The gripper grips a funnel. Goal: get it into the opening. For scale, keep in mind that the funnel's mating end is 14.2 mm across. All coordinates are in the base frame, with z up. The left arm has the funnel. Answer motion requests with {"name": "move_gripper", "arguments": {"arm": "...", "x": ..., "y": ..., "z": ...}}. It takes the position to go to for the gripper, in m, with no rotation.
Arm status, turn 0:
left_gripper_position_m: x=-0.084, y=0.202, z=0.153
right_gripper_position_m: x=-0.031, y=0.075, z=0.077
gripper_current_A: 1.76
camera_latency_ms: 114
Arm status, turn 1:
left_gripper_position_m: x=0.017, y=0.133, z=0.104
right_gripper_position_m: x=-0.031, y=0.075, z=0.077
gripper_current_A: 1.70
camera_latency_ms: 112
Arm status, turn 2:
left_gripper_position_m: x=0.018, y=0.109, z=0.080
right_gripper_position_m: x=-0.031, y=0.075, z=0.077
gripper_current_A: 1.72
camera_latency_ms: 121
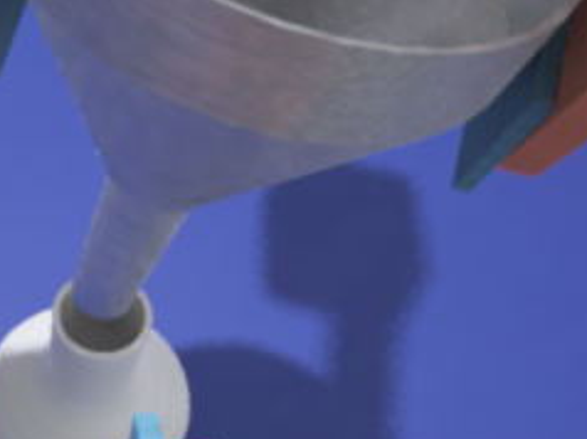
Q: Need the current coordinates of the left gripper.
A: x=0.018, y=0.109, z=0.080
